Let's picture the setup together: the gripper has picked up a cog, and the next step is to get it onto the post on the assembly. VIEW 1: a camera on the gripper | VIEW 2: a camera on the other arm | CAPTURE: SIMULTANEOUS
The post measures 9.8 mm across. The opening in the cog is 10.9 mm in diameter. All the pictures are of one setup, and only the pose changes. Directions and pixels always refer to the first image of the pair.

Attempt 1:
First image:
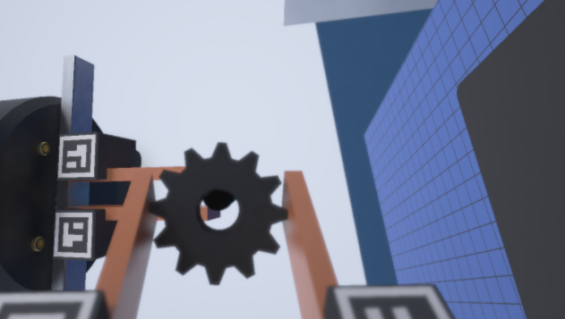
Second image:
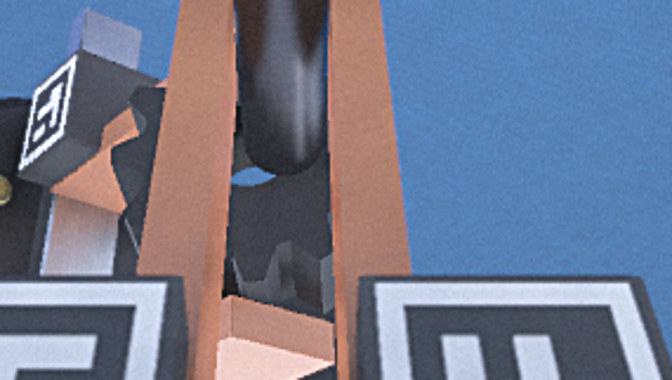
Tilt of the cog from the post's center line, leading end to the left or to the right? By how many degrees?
Left, 1°
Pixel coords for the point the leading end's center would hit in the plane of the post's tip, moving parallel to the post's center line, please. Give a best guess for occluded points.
(219, 209)

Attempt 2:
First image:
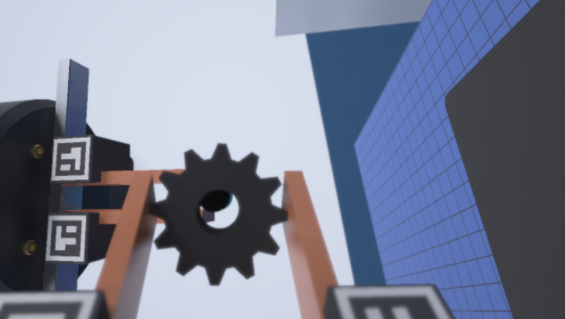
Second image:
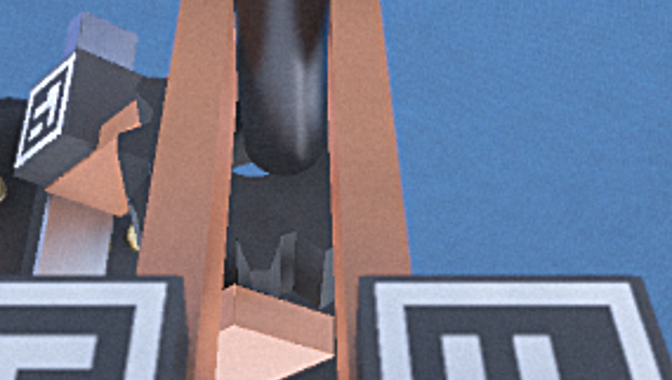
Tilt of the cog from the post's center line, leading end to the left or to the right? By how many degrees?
0°
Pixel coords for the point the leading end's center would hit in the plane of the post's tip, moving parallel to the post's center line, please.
(219, 208)

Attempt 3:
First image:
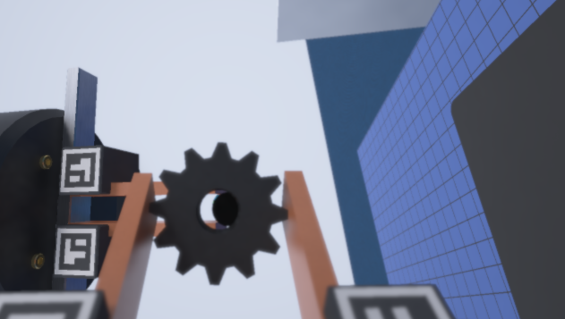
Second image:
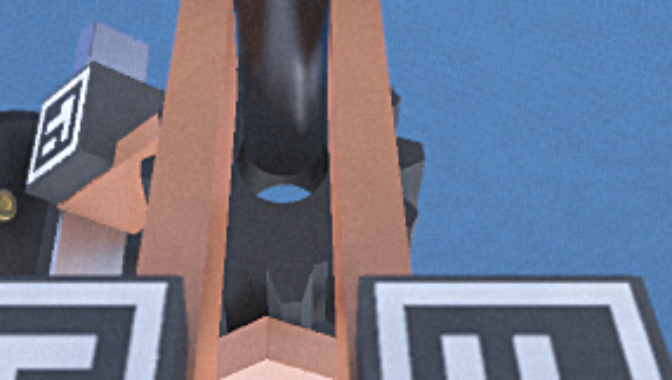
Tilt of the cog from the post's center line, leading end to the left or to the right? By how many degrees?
0°
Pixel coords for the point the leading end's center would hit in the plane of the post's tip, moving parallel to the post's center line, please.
(219, 209)
